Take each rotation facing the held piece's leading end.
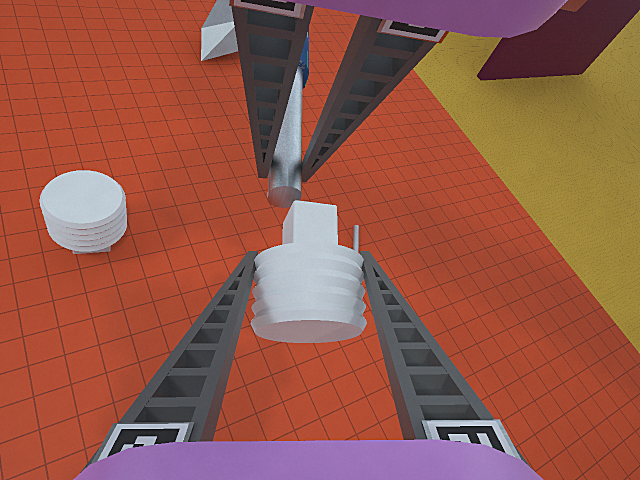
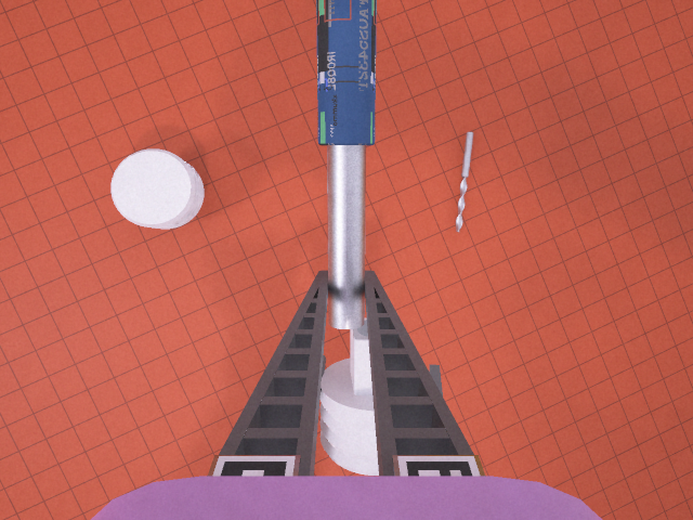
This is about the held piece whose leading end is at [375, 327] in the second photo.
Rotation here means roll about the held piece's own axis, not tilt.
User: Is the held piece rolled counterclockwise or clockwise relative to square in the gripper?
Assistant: counterclockwise

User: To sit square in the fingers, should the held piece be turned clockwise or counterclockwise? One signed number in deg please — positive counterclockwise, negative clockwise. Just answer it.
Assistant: -15

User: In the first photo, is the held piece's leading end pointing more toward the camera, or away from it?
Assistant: away
